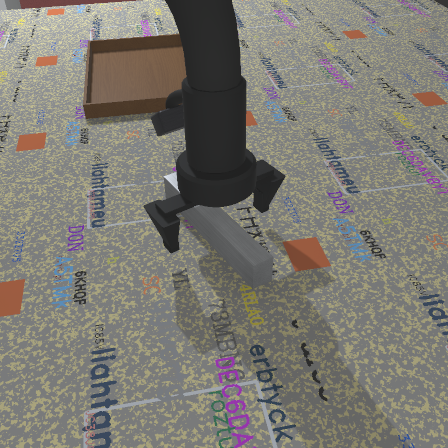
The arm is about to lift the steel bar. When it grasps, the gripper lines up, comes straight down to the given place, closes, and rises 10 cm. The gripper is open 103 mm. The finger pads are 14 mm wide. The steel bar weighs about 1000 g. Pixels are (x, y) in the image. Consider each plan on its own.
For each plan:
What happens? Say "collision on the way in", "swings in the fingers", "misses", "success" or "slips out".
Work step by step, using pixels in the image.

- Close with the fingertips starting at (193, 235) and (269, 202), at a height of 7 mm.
Way in: clear.
The fingers overlap it by 24 mm from their tips.
Width at the pads: 23 mm
Once gripped, the pads press on it head-on.
Weight: about 1000 g
Center of mass: (213, 224), 4 mm horizontally from the middle of where it's gripped
The pads can hold that.
Answer: success

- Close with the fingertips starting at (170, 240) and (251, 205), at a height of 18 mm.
Way in: clear.
The fingers overlap it by 13 mm from their tips.
Width at the pads: 23 mm
Once gripped, the pads press on it head-on.
Weight: about 1000 g
Center of mass: (213, 224), 1 mm horizontally from the middle of where it's gripped
The pads can hold that.
Answer: success

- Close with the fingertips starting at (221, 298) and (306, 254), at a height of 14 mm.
Way in: clear.
The fingers overlap it by 17 mm from their tips.
Width at the pads: 23 mm
Once gripped, the pads press on it head-on.
Weight: about 1000 g
Center of mass: (213, 224), 90 mm horizontally from the middle of where it's gripped
That's more twist than the pads can resist.
Answer: swings in the fingers

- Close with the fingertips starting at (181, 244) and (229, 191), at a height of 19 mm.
Way in: clear.
The fingers overlap it by 13 mm from their tips.
Width at the pads: 35 mm
Once gripped, the pads press on it about 25° from head-on.
Weight: about 1000 g
Center of mass: (213, 224), 12 mm horizontally from the middle of where it's gripped
That's more twist than the pads can resist.
Answer: swings in the fingers

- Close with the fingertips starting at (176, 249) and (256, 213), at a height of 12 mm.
Way in: clear.
The fingers overlap it by 19 mm from their tips.
Width at the pads: 23 mm
Once gripped, the pads press on it head-on.
Weight: about 1000 g
Center of mass: (213, 224), 9 mm horizontally from the middle of where it's gripped
The pads can hold that.
Answer: success
